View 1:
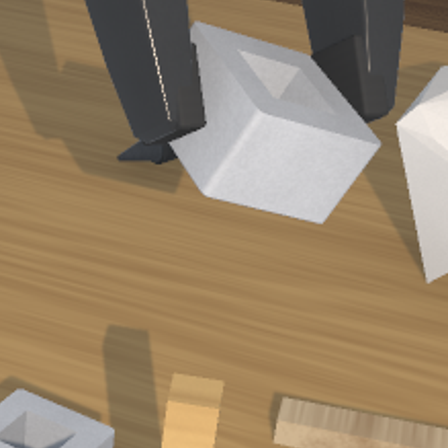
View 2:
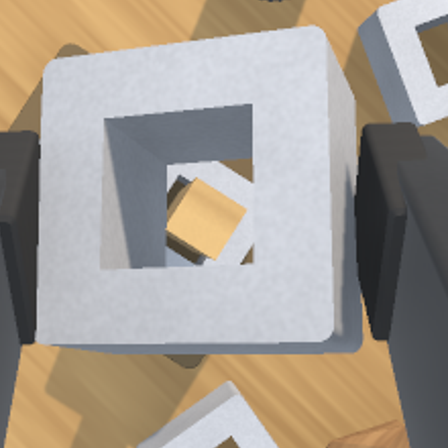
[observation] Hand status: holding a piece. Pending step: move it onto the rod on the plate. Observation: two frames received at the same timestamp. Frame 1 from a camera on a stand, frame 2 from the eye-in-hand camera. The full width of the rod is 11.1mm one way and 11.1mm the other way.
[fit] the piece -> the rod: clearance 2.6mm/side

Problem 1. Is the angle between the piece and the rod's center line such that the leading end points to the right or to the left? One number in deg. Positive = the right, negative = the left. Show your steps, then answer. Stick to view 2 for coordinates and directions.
Leading end at [229, 224]
10 mm back along its center line: [204, 207]
If it were straight, that would be at [238, 223]
The difference has a component of 33.1 px to the left
At about 8.94 px/mm, that's 33.1 / 8.94 = 3.7 mm
Its tail end leans asin(3.7 / 10) = 22° that way, so its leading end points to the right
Answer: 22
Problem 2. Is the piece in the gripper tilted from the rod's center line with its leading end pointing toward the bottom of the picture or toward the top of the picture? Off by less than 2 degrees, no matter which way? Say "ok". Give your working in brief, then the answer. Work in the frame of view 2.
Leading end at [229, 224]
10 mm back along its center line: [204, 207]
If it were straight, that would be at [238, 223]
The difference has a component of 16.4 px toward the top of the picture
At about 8.96 px/mm, that's 16.4 / 8.96 = 1.8 mm
Its tail end leans asin(1.8 / 10) = 10° that way, so its leading end points toward the bottom of the picture
Answer: down
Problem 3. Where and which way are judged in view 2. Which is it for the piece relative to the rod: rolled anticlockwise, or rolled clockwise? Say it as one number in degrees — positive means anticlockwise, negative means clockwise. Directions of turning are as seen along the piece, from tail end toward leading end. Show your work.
Across its leading end, its midline runs from [228, 102] to [229, 354]
Matched to the rod, that would run from [296, 115] to [161, 333]
So it's rolled about 33° anticlockwise
Answer: 33
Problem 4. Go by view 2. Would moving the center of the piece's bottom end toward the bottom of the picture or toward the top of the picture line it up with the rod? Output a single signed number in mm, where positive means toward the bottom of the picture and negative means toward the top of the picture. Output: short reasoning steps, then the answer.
Leading end at [229, 224], rod at [206, 218]
Gap along the axis ≈ 54.4 mm
Pushed straight on, it lands at [198, 225]
Its miss has a component of 6.6 px toward the bottom of the picture
Scale that way ≈ 5.45 px/mm
Offset = 6.6 / 5.45 = 1.2 mm
Answer: -1.2
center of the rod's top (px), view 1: [196, 390]
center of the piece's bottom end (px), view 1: [231, 163]
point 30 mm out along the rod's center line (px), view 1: [213, 271]
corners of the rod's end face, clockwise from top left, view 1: [173, 373], [224, 381], [219, 409], [167, 400]
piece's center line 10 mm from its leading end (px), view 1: [258, 123]
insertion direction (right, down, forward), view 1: [-0.01, 0.84, 0.54]
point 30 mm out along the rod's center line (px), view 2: [221, 216]
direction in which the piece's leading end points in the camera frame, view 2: [0.34, 0.21, 0.92]
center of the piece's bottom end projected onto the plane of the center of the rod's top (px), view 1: [199, 386]
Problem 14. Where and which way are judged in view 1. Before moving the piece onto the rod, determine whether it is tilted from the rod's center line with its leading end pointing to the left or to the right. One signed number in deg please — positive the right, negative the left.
-24
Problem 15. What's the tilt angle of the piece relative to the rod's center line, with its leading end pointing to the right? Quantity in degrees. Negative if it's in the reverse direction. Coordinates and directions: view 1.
-24
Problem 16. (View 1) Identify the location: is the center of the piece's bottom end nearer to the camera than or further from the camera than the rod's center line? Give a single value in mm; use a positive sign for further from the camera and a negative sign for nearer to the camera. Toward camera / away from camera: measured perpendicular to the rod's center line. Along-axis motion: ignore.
1.8
